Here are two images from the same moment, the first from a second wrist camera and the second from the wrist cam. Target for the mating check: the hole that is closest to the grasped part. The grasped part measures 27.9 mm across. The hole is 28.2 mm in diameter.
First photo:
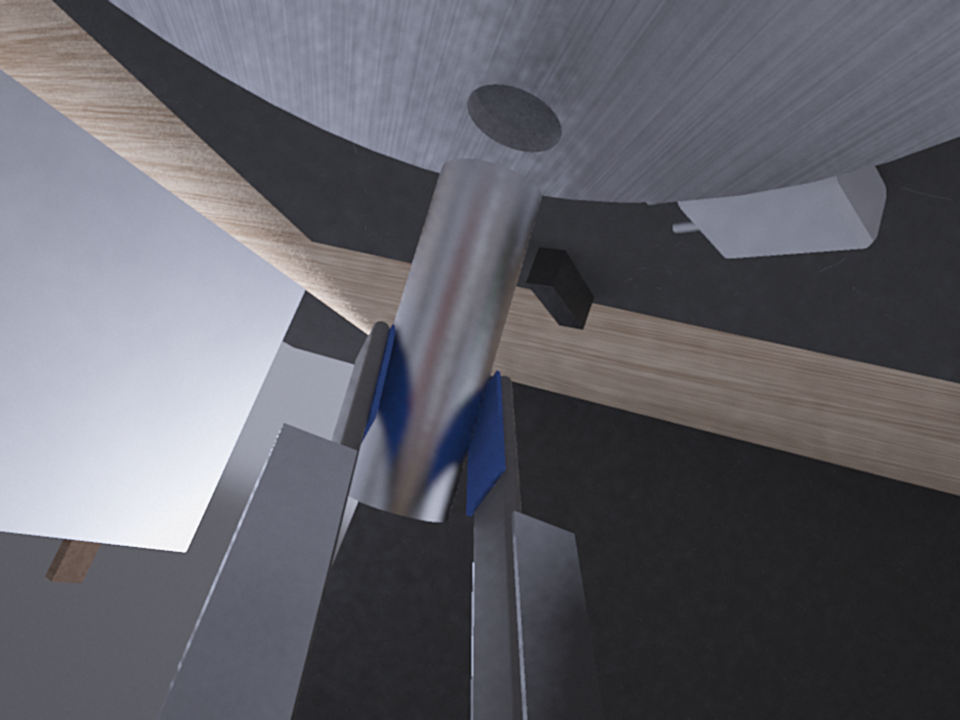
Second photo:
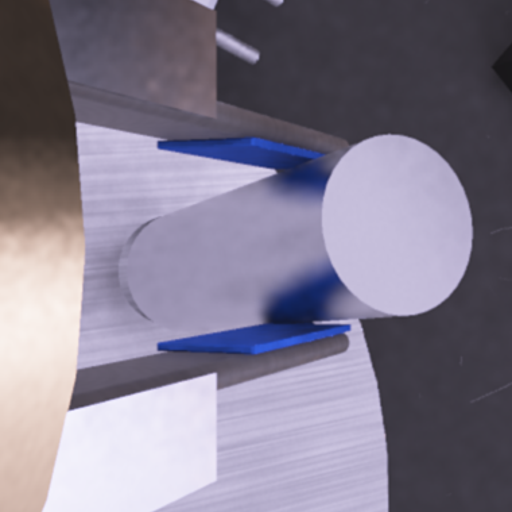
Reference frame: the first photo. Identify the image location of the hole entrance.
(514, 120)

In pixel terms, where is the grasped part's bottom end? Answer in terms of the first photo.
(491, 184)

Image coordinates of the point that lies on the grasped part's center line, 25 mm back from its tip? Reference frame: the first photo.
(465, 272)

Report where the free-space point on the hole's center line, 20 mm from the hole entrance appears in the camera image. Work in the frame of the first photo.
(489, 181)

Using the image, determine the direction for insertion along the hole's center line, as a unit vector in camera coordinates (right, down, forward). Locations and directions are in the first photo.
[0.34, -0.91, 0.22]

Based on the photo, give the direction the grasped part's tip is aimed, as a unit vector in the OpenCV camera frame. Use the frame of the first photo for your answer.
[0.28, -0.96, 0.10]

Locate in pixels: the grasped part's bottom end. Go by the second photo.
(187, 271)

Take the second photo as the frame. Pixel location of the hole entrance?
(175, 270)

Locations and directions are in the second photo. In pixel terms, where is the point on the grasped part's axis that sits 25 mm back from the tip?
(232, 261)

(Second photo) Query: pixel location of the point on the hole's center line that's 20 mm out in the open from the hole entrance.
(198, 271)

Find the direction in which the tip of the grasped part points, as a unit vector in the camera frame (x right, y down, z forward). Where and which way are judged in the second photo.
[-0.59, 0.10, 0.80]

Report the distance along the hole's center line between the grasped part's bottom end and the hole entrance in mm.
22.4 mm

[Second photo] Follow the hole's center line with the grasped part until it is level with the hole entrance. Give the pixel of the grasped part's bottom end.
(162, 269)

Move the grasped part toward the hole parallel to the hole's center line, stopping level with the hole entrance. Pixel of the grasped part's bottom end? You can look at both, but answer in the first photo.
(519, 115)

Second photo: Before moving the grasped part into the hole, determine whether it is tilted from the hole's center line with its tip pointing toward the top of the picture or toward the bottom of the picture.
Down

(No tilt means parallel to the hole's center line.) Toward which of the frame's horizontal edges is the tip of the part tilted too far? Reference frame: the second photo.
Toward the bottom edge

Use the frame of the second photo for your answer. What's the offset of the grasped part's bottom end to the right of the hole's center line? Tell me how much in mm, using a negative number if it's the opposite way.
-3.4

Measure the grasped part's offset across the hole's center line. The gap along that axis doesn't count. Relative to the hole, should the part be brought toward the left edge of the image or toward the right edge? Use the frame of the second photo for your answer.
It should be brought toward the right edge.

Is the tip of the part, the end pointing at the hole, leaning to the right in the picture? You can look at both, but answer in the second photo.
No

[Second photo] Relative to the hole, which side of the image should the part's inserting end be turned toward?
Right

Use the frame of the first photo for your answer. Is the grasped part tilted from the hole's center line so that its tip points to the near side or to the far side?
Near side

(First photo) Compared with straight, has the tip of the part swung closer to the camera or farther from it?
closer
